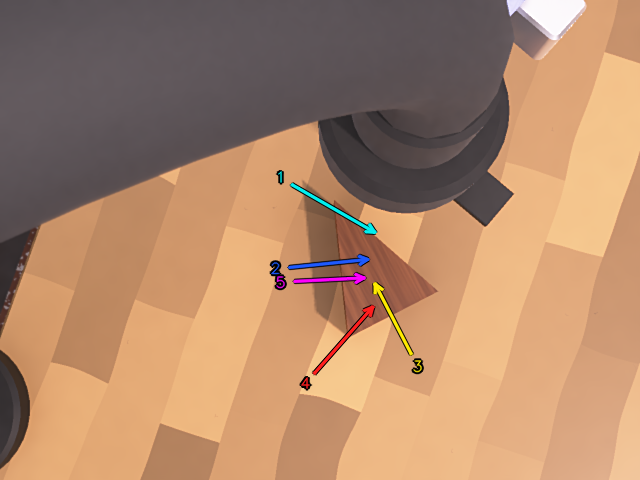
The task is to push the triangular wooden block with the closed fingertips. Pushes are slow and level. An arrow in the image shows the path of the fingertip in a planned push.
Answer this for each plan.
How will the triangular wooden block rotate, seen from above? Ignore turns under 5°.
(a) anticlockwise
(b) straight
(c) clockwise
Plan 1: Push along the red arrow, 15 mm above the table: a
